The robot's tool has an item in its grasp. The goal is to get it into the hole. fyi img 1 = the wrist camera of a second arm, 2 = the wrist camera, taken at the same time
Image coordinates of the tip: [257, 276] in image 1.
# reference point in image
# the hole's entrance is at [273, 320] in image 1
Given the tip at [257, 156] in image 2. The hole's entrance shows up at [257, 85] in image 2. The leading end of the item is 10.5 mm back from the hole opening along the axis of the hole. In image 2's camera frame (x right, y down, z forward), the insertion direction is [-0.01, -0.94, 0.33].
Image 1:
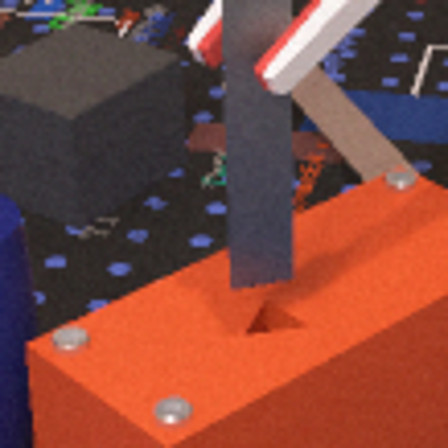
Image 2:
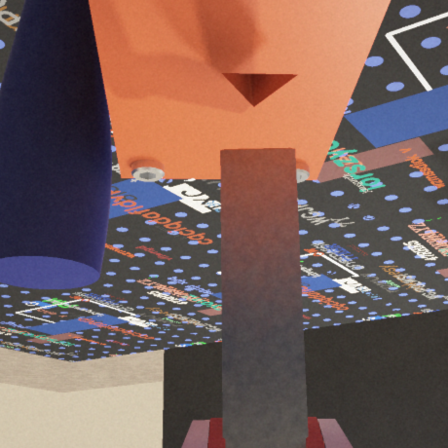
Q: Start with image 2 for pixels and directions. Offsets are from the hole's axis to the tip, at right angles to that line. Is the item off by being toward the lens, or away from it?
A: Away from the lens, 3.4 mm.
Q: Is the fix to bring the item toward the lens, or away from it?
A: Toward the lens, 3.4 mm.
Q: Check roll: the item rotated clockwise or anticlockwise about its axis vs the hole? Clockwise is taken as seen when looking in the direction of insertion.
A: anticlockwise
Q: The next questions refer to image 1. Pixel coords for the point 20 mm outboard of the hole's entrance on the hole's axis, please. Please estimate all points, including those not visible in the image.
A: [271, 221]
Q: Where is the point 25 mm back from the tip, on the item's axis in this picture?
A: [254, 148]
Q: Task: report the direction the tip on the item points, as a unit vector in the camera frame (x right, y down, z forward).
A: [0.00, 0.89, 0.45]
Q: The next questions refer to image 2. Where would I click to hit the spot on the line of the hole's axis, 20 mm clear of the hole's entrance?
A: [261, 205]
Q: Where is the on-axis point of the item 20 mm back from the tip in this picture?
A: [260, 281]
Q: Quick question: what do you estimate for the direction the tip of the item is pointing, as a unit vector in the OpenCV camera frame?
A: [-0.01, -0.94, 0.33]
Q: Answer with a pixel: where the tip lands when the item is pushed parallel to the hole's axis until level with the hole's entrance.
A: [255, 96]
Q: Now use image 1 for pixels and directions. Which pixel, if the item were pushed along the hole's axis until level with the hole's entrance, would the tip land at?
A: [258, 327]
